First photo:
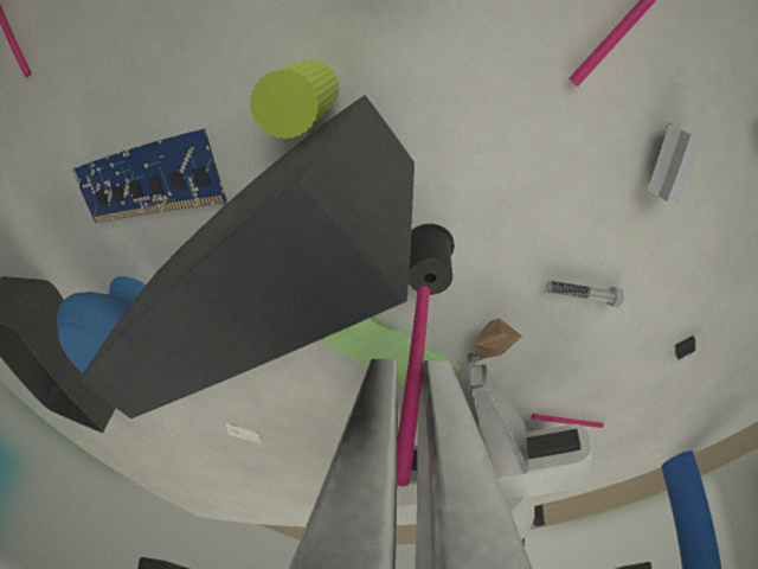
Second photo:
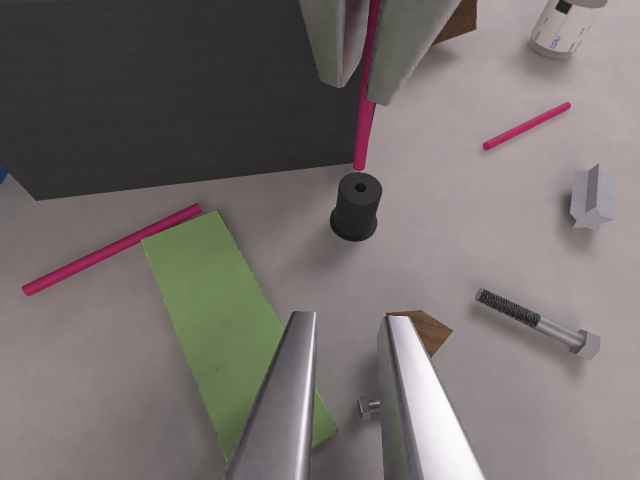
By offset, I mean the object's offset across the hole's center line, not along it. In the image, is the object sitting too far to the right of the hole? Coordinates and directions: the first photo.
No
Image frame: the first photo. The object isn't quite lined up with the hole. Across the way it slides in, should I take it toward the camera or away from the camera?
away
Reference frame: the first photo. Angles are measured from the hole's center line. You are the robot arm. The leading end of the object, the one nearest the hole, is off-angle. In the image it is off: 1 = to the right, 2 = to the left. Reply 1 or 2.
1
